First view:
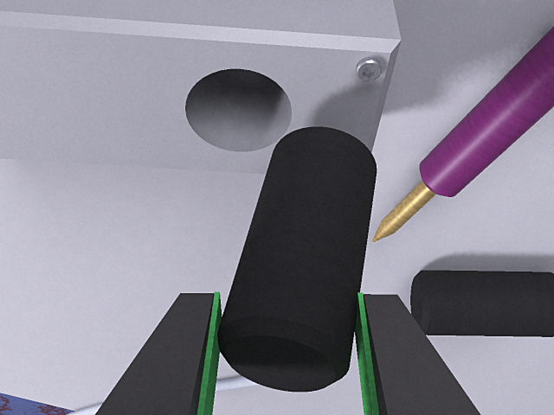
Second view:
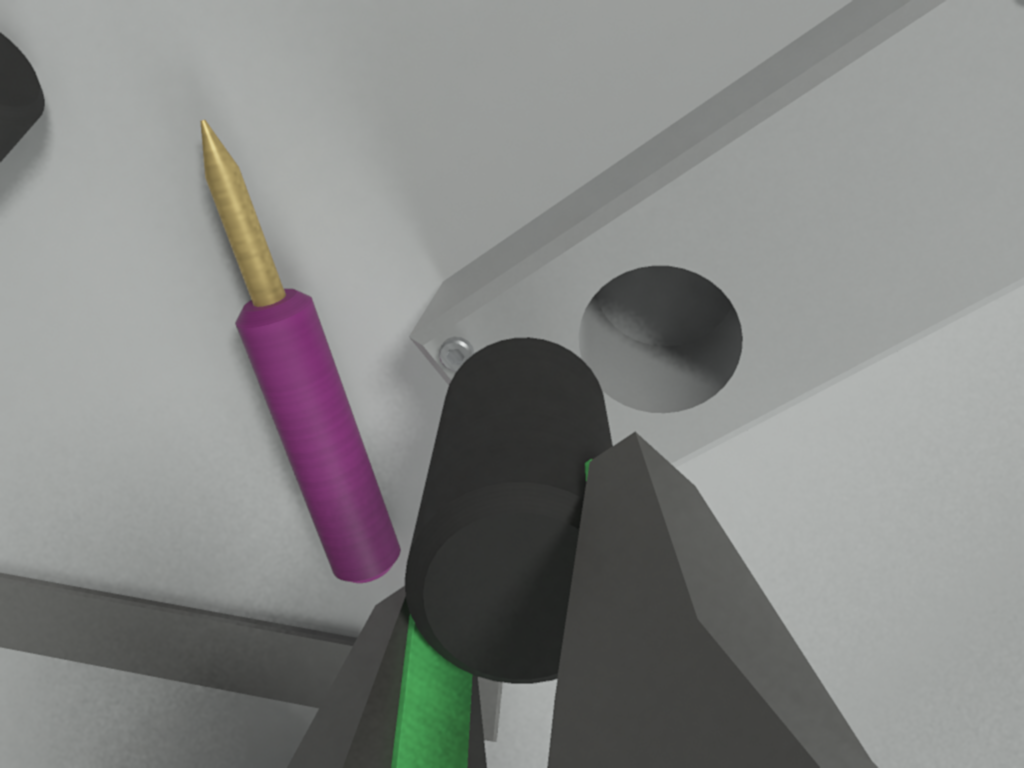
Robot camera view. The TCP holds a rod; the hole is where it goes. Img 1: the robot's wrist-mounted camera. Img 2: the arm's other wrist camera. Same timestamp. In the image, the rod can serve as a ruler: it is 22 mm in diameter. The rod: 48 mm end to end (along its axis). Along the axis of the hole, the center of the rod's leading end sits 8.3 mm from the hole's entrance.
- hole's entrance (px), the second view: (659, 341)
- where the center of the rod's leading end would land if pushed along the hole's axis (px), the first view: (323, 134)
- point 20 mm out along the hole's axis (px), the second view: (653, 411)
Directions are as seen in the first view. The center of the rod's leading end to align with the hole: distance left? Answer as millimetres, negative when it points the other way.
18
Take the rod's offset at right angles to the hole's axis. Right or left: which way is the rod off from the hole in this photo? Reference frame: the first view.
It's off to the right.
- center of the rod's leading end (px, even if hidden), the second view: (524, 409)
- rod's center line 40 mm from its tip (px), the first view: (288, 324)
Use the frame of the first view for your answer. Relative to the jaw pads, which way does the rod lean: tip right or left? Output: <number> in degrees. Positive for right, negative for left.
11
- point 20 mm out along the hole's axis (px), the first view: (233, 181)
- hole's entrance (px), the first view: (238, 113)
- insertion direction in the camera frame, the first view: [0.01, -0.76, 0.65]
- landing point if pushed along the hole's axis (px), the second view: (533, 381)
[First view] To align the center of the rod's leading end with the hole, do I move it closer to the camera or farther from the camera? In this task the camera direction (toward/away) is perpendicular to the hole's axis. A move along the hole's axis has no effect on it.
closer
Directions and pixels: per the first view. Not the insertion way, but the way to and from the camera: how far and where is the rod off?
6 mm too far from the camera
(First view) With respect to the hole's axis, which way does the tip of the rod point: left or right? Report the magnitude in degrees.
right, 11°
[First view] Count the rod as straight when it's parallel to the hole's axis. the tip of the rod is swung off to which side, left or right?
right
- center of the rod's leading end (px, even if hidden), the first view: (325, 160)
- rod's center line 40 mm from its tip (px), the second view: (521, 556)
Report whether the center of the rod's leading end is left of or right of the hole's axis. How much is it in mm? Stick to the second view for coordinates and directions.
left, 16 mm
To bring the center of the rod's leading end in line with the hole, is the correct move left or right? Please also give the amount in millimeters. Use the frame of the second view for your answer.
right, 16 mm
